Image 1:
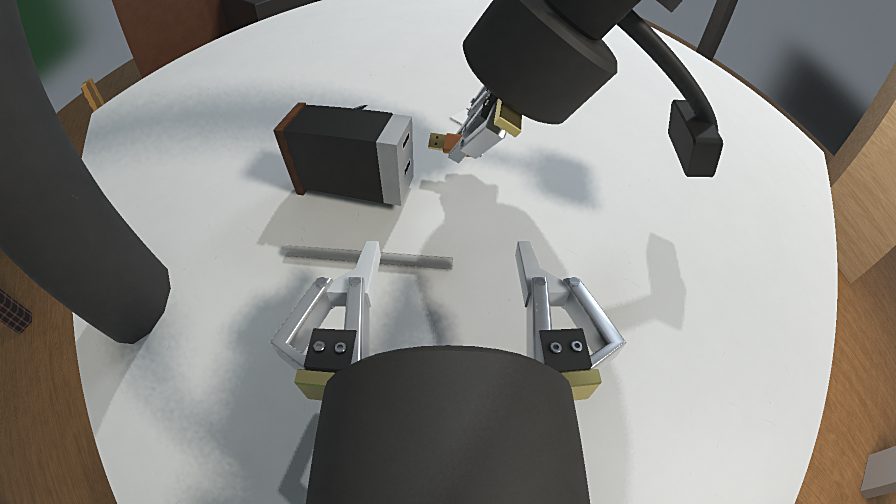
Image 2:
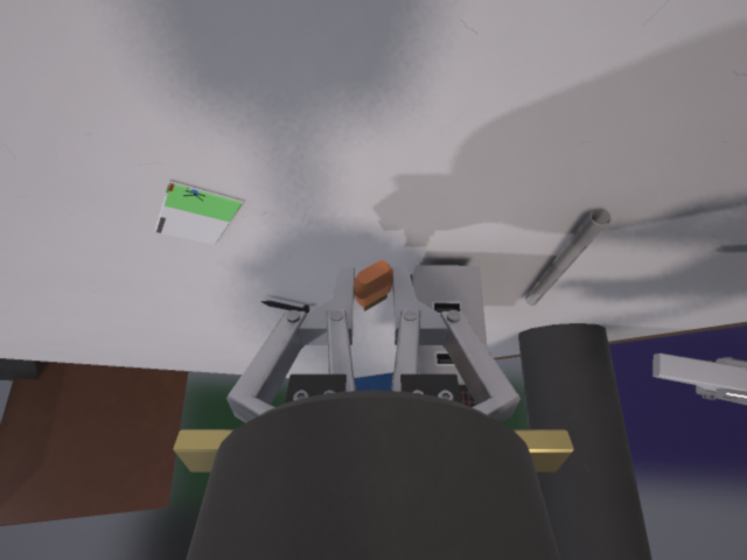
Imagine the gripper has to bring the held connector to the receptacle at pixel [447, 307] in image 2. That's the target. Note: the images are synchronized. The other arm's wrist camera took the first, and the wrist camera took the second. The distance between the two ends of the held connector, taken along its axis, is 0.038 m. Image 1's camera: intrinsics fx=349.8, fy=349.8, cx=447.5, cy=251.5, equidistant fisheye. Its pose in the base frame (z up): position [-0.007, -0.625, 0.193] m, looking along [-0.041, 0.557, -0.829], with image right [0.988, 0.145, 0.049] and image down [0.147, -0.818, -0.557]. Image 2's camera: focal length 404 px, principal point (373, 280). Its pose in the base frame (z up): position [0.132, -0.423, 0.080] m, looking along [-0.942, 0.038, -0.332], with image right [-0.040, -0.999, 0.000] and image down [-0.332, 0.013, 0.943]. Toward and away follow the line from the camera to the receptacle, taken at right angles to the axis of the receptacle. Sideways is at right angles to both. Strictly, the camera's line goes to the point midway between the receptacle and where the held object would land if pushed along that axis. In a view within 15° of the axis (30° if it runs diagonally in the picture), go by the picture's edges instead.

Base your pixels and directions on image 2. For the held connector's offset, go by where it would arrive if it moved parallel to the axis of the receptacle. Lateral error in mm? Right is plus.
-32.0 mm

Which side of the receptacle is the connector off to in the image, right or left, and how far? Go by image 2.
Left, 32.0 mm

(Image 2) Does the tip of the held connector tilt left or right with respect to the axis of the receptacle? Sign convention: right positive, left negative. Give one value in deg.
2

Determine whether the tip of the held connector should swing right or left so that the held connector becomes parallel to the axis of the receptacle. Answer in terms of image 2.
Left

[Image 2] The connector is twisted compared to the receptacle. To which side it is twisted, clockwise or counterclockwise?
Counterclockwise

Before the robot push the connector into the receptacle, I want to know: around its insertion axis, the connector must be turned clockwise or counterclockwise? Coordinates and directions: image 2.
Clockwise

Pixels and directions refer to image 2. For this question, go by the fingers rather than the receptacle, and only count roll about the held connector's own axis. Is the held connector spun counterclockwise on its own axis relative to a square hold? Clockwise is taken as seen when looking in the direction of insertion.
Yes

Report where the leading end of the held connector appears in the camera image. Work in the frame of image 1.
(429, 140)

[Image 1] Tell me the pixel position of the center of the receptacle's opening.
(407, 167)

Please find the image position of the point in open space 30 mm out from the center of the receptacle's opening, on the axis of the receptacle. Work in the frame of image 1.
(449, 175)

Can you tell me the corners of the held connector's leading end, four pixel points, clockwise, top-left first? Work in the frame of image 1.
(430, 132), (431, 134), (428, 148), (427, 146)

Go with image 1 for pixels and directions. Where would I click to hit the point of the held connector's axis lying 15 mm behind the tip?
(449, 143)

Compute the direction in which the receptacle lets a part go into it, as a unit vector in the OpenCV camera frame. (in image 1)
[-0.97, -0.21, 0.08]

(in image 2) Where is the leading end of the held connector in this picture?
(373, 301)

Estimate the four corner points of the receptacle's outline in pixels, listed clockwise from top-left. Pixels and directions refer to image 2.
(433, 302), (459, 303), (460, 312), (434, 312)

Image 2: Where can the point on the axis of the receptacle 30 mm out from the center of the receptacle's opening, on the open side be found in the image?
(462, 287)

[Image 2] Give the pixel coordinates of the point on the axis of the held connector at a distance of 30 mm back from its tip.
(373, 278)

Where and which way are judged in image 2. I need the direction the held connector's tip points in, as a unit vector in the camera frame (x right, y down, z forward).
[0.00, 0.33, 0.94]

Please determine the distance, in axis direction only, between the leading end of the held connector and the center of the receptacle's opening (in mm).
6.7 mm

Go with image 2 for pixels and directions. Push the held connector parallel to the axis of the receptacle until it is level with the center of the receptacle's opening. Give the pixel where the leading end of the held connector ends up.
(372, 305)

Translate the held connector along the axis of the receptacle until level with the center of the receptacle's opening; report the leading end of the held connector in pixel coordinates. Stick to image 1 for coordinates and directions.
(421, 139)

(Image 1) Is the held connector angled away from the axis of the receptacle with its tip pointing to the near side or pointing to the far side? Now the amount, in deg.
Near side, 2 degrees

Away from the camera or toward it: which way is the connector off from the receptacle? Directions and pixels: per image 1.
away
